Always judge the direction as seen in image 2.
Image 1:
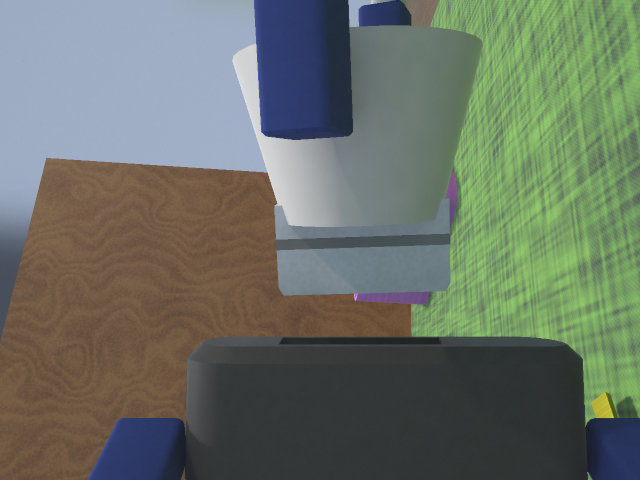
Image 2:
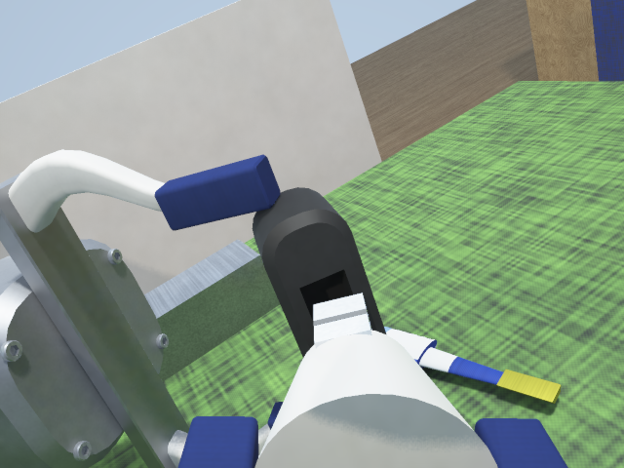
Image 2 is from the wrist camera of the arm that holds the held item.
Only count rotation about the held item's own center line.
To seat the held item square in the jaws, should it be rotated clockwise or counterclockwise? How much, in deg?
16° clockwise
